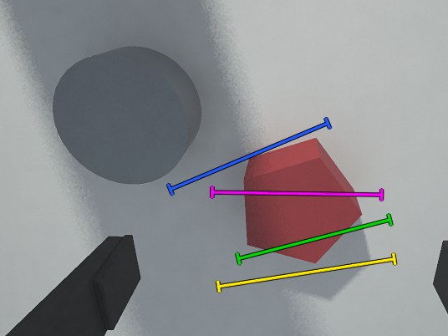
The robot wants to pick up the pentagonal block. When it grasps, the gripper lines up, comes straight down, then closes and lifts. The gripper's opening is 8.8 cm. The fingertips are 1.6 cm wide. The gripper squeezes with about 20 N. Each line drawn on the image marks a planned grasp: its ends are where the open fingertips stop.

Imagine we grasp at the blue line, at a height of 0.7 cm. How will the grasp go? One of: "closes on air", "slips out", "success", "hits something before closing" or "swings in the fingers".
slips out
